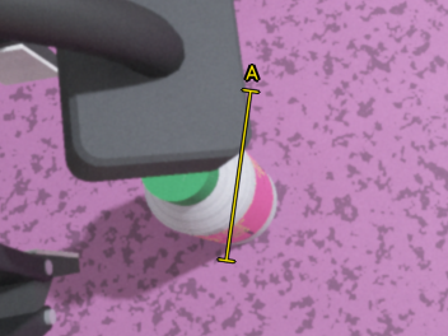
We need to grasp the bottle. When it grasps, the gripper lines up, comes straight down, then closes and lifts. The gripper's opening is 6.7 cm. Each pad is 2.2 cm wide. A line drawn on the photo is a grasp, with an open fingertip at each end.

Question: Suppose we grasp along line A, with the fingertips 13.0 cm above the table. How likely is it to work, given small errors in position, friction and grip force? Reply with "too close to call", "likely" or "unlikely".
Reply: unlikely
